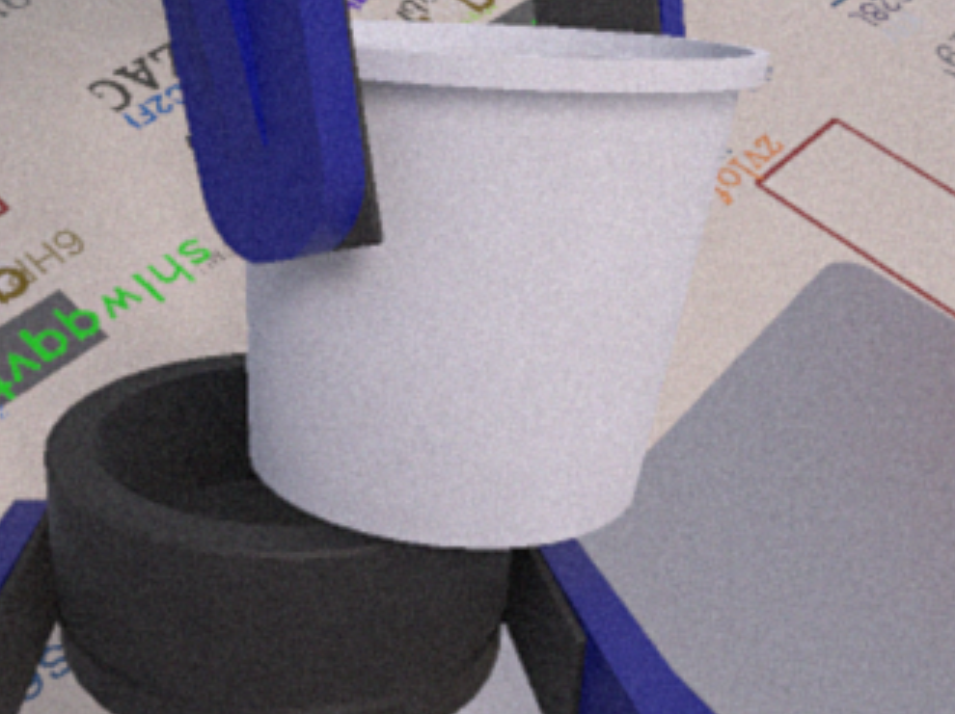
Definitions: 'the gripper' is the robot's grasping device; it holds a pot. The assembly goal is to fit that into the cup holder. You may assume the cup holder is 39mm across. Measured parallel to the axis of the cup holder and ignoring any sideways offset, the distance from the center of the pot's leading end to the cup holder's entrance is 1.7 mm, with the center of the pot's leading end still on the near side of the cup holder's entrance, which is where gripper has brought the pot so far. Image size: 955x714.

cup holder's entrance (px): [281, 433]
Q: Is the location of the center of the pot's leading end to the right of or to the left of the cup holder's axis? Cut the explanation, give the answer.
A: right
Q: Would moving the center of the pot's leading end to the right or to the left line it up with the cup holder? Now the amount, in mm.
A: left, 16 mm
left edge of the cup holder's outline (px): [98, 425]
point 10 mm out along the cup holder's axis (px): [282, 343]
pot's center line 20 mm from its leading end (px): [461, 252]
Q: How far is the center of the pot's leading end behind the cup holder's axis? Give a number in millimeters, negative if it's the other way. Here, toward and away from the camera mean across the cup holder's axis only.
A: -8
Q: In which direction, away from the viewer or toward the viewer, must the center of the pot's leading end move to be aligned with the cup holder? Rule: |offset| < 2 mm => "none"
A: away
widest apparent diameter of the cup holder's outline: 377 px
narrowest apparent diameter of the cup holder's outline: 159 px
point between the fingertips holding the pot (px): [486, 217]
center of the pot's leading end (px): [438, 458]
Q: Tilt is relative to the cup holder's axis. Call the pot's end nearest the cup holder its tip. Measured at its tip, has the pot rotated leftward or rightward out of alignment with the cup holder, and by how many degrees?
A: Leftward, 1.8°
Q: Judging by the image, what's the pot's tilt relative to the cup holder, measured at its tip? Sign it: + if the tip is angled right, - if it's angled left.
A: -1.8°
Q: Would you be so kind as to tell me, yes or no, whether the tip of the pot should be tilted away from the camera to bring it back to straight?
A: Yes
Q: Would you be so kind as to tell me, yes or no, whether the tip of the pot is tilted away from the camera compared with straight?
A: No
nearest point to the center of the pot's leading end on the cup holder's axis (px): [281, 418]
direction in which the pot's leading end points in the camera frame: [-0.04, 0.91, 0.41]
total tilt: 3.1 degrees
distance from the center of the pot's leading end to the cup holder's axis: 18 mm
